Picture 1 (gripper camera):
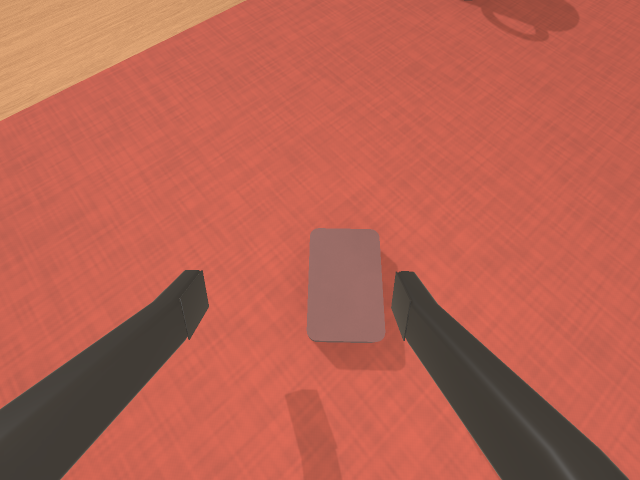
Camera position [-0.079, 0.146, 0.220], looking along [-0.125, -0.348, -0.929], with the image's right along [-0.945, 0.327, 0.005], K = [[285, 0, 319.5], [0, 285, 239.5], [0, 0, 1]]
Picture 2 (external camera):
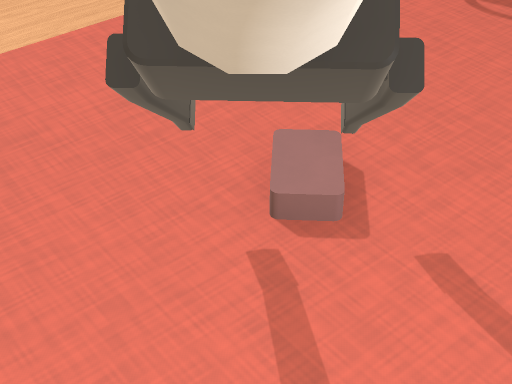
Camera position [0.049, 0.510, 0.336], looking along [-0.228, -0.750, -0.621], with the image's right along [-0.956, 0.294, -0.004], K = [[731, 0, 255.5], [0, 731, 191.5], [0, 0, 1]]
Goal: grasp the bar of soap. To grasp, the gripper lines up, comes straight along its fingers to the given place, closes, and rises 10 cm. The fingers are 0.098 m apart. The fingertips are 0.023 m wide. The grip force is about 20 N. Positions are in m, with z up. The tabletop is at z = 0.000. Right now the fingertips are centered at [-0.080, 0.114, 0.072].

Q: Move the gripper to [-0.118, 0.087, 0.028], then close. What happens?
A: It's held firmly, and lifts cleanly.

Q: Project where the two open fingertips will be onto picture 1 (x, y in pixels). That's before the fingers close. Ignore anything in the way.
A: [274, 249] and [411, 250]

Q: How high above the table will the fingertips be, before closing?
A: 0.028 m

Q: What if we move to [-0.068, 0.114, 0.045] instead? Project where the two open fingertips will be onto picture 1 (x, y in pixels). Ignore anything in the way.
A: [202, 304] and [364, 305]

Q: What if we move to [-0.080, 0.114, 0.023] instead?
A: [231, 304] and [375, 305]
